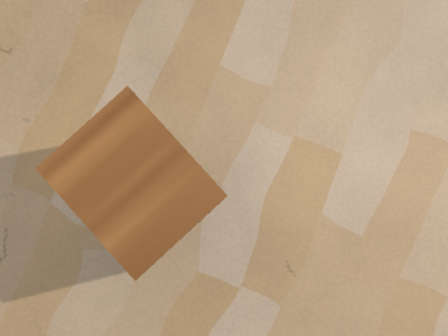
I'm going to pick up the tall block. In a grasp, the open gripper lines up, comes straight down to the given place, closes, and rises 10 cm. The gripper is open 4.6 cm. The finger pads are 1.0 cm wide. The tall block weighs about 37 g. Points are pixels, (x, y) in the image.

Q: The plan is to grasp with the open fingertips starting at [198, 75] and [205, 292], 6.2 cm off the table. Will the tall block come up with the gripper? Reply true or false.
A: false
